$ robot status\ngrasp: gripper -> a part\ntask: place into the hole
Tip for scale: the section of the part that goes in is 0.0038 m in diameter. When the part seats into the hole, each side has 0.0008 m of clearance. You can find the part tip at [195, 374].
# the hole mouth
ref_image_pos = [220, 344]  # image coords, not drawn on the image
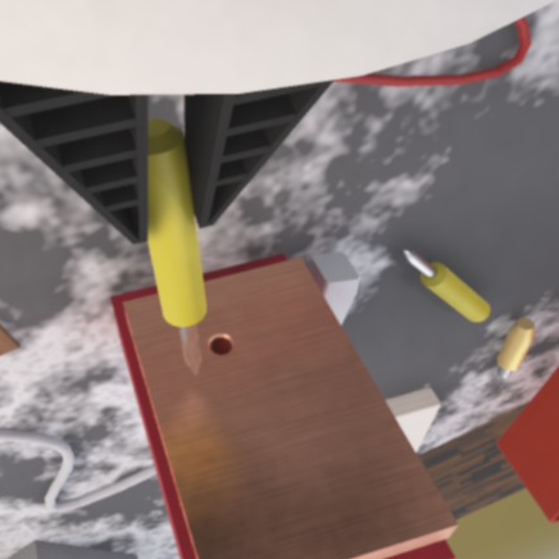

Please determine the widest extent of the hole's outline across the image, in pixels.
22
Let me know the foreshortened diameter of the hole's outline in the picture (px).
18
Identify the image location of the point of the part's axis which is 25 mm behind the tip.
[183, 303]
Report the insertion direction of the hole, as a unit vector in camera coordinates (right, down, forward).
[0.07, 0.65, 0.75]
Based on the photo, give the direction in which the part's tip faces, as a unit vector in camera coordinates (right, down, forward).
[0.13, 0.69, 0.71]
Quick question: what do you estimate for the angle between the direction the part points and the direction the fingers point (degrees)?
20
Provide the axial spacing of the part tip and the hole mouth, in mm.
3
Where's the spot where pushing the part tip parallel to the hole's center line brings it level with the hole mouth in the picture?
[196, 382]
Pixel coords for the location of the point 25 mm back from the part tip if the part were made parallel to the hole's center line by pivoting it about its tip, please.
[191, 307]
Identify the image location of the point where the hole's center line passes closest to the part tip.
[220, 336]
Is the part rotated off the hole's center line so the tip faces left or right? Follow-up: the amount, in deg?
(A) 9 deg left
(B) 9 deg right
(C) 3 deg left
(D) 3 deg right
D
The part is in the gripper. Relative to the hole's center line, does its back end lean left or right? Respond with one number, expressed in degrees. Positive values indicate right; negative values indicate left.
-3
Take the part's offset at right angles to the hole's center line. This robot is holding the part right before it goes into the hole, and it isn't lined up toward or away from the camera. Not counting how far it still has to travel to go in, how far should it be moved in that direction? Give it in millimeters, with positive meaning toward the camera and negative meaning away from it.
-11 mm
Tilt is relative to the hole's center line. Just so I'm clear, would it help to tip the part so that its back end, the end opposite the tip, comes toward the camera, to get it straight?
Yes
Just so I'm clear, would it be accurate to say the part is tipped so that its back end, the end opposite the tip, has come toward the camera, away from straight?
No
